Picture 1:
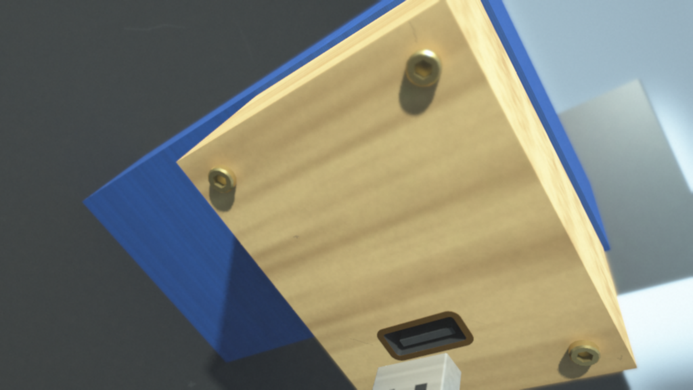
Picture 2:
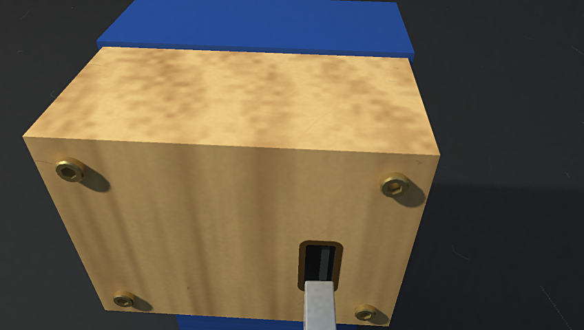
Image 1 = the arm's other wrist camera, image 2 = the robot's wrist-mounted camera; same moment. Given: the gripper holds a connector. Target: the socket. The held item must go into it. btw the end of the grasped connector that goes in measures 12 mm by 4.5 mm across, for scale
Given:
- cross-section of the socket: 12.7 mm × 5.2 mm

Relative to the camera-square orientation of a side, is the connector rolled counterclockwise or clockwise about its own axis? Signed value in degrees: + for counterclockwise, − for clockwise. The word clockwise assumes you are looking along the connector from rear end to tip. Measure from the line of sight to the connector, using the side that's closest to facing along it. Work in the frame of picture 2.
-3
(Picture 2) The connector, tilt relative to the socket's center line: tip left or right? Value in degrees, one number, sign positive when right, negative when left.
-2
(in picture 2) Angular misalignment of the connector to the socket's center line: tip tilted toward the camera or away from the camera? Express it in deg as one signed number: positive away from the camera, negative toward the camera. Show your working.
If it were straight, the connector would be seen about 57° from end-on
It's seen about 60° from end-on
Its rear end leans 60 - 57 = 3° away from the camera, so its tip points toward the camera
So: -3
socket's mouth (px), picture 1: (423, 337)
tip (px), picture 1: (418, 369)
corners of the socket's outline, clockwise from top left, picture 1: (382, 334), (452, 315), (467, 339), (398, 356)
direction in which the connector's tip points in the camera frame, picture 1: [0.27, -0.55, 0.79]
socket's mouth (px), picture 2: (319, 268)
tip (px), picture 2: (317, 300)
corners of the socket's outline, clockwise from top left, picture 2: (305, 244), (336, 245), (331, 289), (303, 287)
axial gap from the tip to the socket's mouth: 6.7 mm
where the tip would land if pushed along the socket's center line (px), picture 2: (318, 267)
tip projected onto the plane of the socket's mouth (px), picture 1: (424, 335)
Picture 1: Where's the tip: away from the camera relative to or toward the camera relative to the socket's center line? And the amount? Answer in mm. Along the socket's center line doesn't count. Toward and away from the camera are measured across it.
0.3 mm toward
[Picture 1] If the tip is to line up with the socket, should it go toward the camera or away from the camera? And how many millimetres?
0.3 mm away
